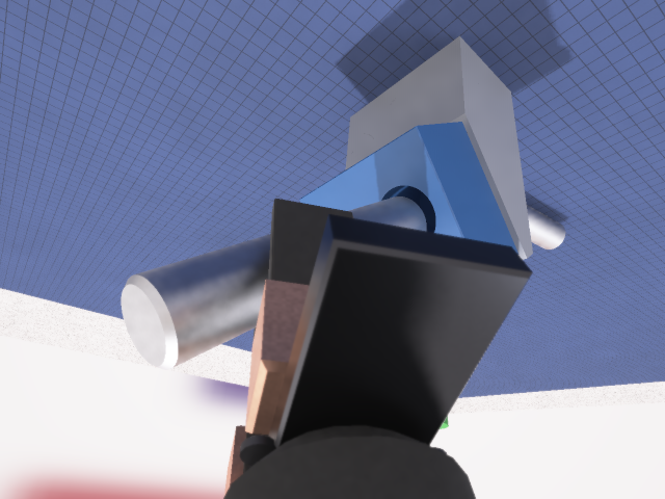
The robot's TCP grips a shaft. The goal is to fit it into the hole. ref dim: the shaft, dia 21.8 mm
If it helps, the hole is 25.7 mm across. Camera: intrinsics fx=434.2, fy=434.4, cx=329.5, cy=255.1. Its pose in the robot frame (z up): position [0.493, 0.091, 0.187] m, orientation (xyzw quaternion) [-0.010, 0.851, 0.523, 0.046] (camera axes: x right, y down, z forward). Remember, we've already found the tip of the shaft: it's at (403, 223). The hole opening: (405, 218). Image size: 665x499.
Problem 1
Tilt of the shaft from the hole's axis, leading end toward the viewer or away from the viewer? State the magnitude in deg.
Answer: 0.0°
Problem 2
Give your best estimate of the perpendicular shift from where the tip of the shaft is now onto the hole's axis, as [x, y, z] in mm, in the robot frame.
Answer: [0.0, -1.4, -1.2]
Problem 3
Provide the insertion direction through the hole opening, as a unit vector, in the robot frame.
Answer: [-0.58, 0.54, -0.61]
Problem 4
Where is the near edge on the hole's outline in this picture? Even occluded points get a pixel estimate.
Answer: (433, 207)
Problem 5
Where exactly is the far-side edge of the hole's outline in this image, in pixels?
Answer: (380, 228)
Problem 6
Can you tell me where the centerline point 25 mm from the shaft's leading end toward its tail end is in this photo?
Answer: (365, 238)
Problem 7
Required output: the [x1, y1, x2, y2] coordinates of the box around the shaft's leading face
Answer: [383, 199, 424, 246]
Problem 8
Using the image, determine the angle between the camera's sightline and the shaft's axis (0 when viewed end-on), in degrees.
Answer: 34.0
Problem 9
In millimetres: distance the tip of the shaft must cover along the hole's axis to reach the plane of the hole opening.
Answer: 1.3 mm
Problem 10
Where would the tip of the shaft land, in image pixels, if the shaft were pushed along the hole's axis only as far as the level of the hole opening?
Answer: (405, 223)
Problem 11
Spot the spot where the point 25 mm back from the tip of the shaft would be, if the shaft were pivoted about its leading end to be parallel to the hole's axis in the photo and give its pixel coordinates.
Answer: (365, 238)
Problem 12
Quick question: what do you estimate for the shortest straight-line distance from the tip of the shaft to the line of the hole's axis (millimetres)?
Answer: 1.8
